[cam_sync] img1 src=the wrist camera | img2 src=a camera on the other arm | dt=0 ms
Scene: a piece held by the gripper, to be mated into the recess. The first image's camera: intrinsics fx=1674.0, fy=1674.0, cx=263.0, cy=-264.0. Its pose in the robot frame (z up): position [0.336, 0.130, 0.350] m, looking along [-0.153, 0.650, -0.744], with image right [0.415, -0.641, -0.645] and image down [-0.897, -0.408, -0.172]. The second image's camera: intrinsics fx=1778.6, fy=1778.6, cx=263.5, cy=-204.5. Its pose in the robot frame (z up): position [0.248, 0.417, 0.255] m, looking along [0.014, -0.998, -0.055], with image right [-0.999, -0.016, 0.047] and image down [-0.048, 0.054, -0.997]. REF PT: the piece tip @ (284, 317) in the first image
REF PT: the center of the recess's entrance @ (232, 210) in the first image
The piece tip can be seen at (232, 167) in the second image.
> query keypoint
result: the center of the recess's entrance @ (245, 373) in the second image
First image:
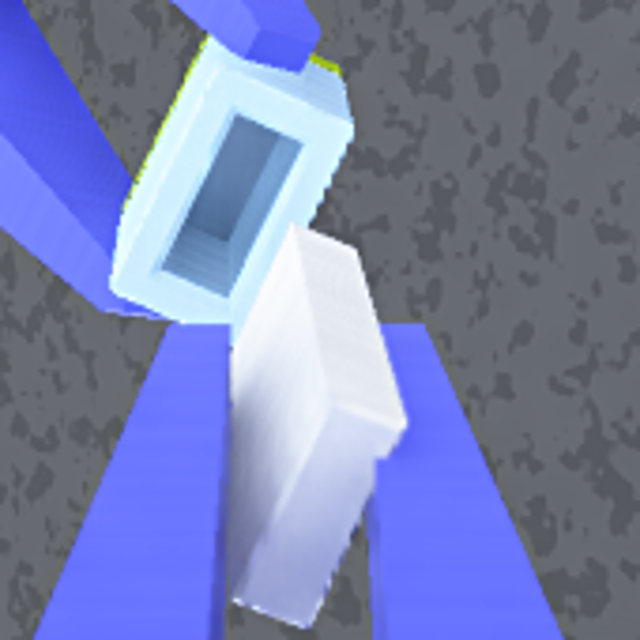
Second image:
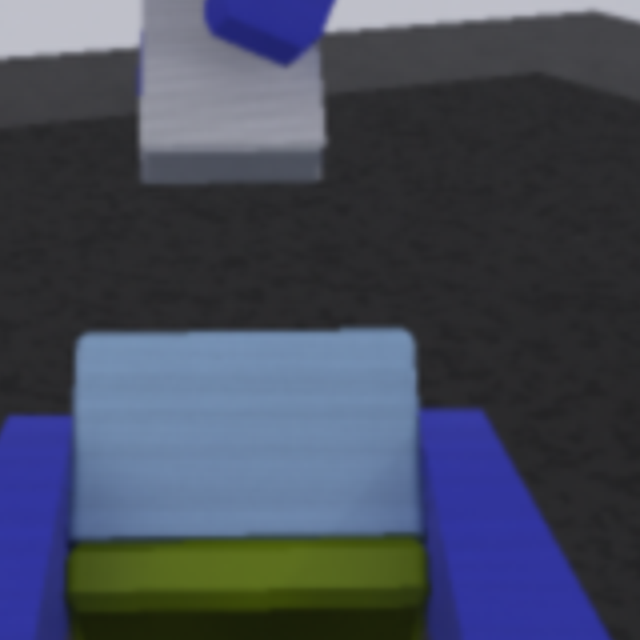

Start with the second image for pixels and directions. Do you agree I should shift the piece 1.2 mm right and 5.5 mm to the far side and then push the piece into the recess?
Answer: Not yet. That move goes the wrong way. Swing the piece's rear end 2° to the near side, pivoting on its tip. Shift the piece 1.2 mm right and 5.5 mm to the near side. Then push it straight in.
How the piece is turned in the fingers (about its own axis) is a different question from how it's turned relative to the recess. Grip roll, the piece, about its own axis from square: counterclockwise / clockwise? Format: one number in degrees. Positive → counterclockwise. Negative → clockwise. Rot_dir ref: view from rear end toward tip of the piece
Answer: -25
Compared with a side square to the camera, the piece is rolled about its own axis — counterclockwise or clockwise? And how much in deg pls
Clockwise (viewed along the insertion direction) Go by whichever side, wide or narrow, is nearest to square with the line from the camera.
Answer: counterclockwise, 1°
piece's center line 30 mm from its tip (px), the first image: (310, 468)
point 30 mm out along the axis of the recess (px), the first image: (233, 321)
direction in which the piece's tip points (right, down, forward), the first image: [-0.07, -0.11, 0.99]
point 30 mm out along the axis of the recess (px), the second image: (243, 113)
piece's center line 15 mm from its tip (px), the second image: (229, 57)
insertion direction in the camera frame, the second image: [0.02, 0.74, -0.67]
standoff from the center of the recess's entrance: 26.5 mm
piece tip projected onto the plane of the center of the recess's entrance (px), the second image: (233, 396)
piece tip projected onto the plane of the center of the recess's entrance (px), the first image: (276, 219)
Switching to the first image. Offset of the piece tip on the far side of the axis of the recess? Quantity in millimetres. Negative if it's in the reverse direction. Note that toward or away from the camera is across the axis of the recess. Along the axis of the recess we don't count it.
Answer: 1.5
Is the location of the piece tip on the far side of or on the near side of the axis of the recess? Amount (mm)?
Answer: far side, 1.5 mm
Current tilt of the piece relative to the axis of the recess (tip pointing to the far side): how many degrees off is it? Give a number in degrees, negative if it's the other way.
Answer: 0
